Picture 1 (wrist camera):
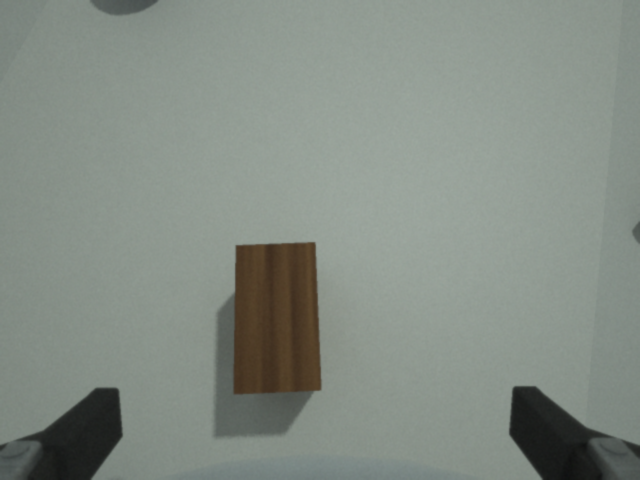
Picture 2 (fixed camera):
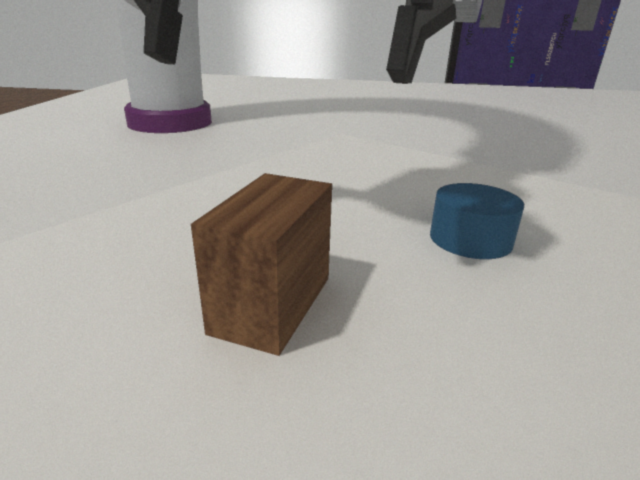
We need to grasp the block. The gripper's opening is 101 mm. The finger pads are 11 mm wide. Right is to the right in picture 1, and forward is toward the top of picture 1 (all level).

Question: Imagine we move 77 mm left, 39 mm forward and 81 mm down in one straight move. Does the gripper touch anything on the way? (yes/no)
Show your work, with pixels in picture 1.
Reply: Path of the gripper's tip: (316, 411) to (155, 301)
Height above the table: 93 mm to 12 mm
After 76 mm, a finger hits the block at (319, 353).
Answer: yes

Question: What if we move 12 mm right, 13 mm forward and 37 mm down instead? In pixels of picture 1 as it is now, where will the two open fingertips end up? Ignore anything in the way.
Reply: (209, 359) and (491, 358)

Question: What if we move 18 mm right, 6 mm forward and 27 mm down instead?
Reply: (217, 381) and (523, 380)
